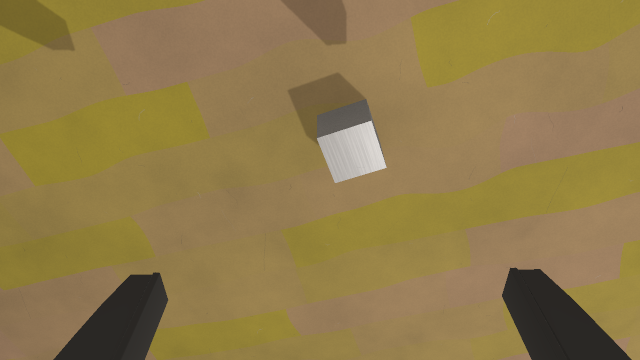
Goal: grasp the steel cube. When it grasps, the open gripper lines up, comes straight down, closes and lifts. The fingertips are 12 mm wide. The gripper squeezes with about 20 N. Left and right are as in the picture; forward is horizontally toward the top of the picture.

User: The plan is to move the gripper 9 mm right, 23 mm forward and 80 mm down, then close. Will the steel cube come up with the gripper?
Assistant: No.

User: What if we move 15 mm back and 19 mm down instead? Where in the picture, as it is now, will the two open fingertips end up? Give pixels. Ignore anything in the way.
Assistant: [189, 277] and [475, 273]

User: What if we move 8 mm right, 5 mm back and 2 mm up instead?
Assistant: [191, 302] and [530, 298]

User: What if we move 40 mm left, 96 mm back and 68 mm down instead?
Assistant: [165, 316] and [348, 314]

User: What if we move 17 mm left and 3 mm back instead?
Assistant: [110, 291] and [446, 287]

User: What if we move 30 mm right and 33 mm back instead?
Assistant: [270, 353] and [570, 350]

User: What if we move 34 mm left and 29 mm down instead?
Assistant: [96, 226] and [381, 222]

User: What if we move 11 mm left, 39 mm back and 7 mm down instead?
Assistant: [160, 346] and [441, 343]
